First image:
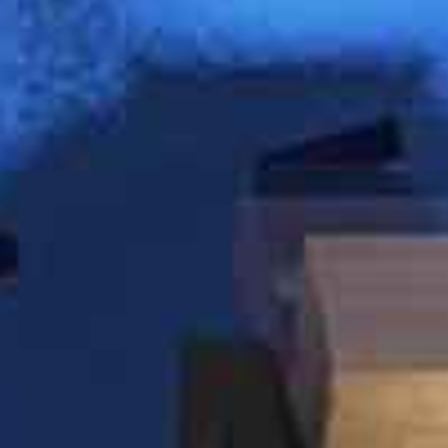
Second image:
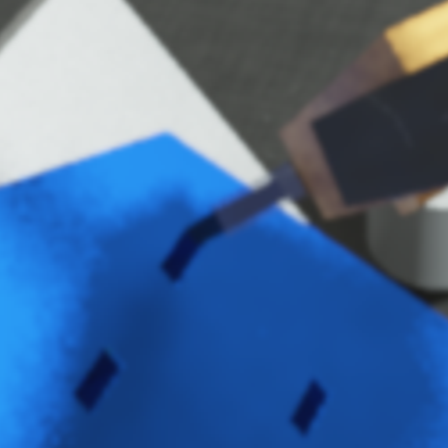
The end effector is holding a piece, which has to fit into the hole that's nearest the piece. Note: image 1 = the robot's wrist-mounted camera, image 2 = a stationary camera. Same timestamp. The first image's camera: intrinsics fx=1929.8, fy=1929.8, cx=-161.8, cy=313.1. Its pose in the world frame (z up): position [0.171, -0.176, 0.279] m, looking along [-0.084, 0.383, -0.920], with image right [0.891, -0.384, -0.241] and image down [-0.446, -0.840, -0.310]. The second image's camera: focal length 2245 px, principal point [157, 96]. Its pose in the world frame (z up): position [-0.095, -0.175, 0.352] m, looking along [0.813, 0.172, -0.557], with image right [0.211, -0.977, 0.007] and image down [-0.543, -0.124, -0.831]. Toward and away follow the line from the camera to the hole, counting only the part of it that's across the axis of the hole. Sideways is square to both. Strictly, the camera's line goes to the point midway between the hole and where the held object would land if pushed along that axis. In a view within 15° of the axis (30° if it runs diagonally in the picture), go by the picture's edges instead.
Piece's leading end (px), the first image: [319, 179]
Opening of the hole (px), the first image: [331, 159]
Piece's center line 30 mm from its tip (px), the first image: [410, 345]
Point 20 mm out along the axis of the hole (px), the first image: [387, 254]
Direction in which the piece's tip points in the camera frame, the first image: [0.01, -0.44, 0.90]
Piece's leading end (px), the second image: [204, 229]
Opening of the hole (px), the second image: [183, 255]
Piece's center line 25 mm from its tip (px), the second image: [312, 170]
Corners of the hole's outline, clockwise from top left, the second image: [189, 226], [204, 244], [176, 285], [161, 267]
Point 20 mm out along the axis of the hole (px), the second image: [265, 210]
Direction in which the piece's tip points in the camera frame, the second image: [-0.67, 0.41, 0.62]
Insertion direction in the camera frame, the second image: [-0.67, 0.41, 0.62]
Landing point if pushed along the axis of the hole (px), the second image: [166, 250]
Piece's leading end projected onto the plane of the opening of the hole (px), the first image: [296, 138]
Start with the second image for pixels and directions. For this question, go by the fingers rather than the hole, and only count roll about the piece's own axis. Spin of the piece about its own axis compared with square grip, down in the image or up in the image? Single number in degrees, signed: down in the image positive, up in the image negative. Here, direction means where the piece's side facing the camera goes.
0
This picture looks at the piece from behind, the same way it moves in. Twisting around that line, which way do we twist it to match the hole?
Counterclockwise.
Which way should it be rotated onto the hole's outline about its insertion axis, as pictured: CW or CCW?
CCW
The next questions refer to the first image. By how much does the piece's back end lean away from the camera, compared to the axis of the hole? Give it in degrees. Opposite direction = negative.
0
